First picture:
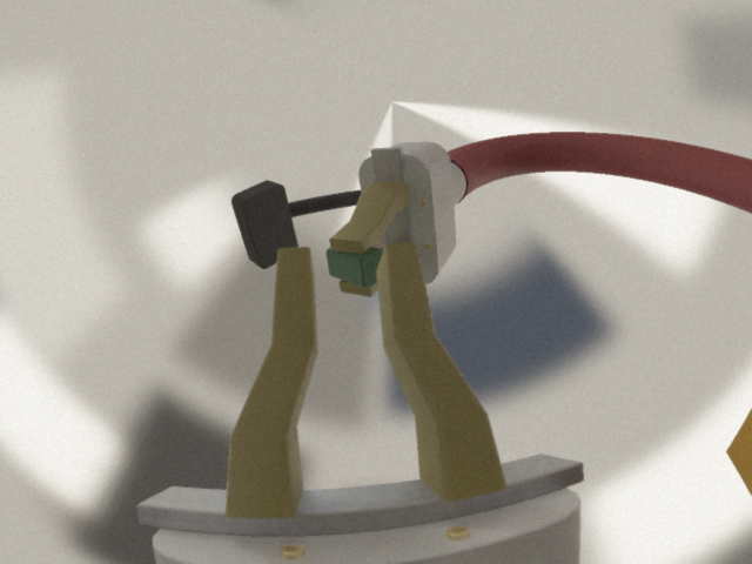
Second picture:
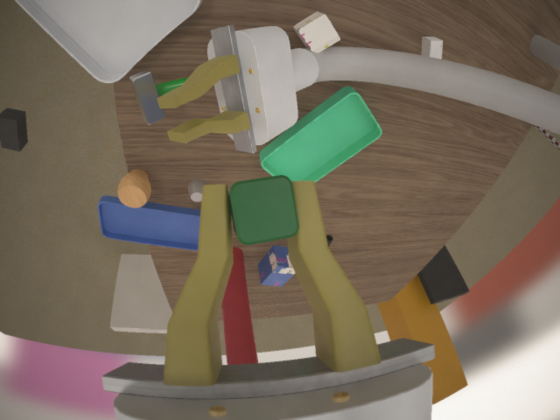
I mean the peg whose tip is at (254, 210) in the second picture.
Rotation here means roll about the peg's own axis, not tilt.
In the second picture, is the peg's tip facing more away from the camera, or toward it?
Away
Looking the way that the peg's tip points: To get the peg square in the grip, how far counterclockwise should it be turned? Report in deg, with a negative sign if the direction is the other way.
-6.5
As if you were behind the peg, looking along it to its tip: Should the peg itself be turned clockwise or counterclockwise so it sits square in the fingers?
Clockwise
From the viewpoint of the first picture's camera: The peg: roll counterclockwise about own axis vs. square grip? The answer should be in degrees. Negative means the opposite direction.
-6.5
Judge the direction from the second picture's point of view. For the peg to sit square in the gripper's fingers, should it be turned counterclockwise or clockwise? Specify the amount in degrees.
Clockwise, 6.5 deg
